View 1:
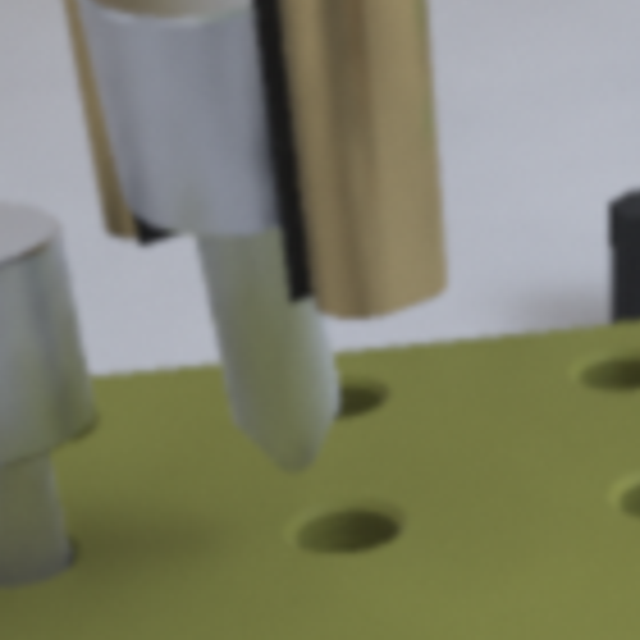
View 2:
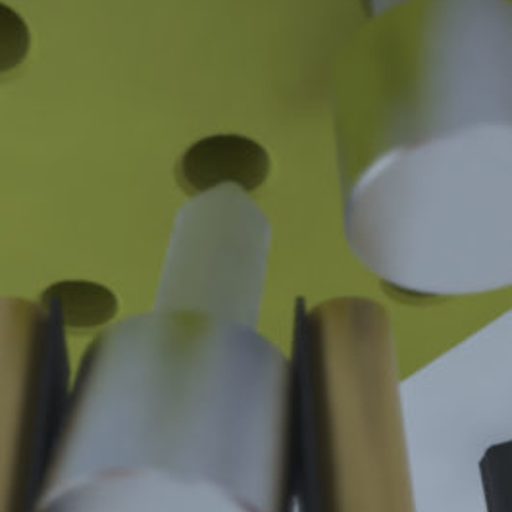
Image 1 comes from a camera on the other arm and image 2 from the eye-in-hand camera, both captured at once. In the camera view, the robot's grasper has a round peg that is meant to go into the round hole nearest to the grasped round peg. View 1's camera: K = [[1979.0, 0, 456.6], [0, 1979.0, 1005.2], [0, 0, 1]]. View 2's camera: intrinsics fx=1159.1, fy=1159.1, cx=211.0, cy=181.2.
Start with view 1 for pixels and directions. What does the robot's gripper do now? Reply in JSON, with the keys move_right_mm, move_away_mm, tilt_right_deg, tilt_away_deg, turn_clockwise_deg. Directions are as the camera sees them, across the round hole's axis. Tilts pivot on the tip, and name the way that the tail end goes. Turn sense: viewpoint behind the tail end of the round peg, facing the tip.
{"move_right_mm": 4.6, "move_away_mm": 3.0, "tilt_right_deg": 3, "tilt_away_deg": 11, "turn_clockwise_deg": 0}
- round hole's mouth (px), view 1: (345, 525)
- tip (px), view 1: (295, 461)
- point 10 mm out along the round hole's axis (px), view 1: (336, 440)
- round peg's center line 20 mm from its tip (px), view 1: (264, 293)
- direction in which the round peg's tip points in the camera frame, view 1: [0.09, 0.63, 0.77]
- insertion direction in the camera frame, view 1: [0.07, 0.77, 0.63]
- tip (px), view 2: (229, 194)
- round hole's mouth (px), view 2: (226, 171)
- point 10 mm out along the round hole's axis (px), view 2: (227, 227)
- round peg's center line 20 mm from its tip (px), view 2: (207, 305)
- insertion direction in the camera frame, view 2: [0.00, -0.72, 0.70]
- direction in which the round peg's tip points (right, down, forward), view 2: [0.13, -0.60, 0.79]
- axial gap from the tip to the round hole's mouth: 9.4 mm
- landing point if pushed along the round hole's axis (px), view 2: (228, 141)
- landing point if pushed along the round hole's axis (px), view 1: (306, 541)
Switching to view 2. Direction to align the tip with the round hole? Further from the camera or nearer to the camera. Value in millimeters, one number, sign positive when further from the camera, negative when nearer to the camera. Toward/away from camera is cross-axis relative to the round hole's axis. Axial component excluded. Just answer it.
5.5
